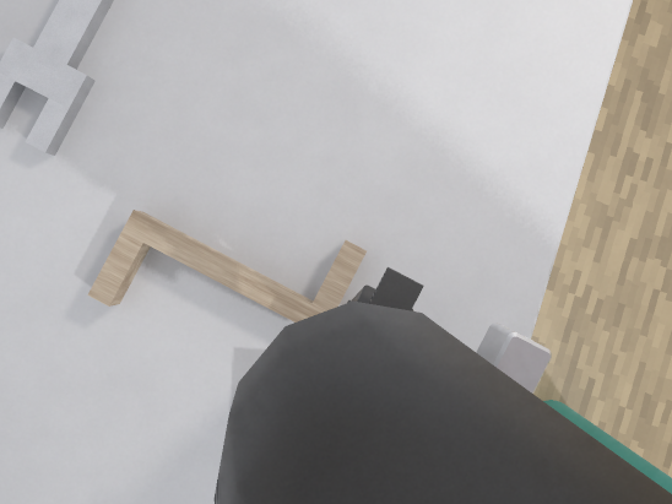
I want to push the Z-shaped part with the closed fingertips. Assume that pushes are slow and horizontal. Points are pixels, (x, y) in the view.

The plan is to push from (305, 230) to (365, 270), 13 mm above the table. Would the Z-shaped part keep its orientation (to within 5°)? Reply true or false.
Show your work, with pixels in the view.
In the view, it goes mostly right.
The center of mass is at (230, 272).
The push's line passes above the center of mass.
Pushing right, above the center of mass, turns it clockwise.
Answer: false
